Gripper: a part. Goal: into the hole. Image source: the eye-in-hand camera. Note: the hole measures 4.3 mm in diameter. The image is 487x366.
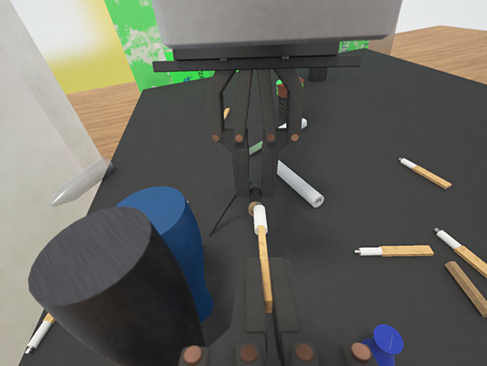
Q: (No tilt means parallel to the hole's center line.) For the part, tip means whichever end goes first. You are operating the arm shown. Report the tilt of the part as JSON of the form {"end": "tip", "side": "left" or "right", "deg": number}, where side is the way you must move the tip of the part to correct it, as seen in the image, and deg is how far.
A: {"end": "tip", "side": "right", "deg": 2.9}
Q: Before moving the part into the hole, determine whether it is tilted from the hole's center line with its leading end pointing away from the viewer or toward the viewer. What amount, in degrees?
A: 1.4 degrees away
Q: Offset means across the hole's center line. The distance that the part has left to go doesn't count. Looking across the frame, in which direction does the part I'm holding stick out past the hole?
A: To the right.
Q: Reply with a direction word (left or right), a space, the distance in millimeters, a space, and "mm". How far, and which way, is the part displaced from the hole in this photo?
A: right 2.3 mm
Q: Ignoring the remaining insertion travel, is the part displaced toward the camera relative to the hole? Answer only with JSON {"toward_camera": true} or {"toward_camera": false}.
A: {"toward_camera": true}
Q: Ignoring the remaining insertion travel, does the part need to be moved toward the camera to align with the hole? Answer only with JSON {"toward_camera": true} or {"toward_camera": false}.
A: {"toward_camera": false}
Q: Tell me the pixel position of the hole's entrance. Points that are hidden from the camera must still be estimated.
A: (255, 212)
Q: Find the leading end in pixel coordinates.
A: (258, 204)
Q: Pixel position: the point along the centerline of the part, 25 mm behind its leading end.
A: (261, 234)
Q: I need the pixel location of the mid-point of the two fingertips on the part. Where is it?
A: (264, 270)
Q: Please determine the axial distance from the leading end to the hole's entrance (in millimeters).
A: 10.2
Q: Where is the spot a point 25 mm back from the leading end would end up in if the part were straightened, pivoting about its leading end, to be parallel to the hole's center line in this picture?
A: (258, 234)
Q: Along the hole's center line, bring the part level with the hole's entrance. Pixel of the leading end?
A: (258, 194)
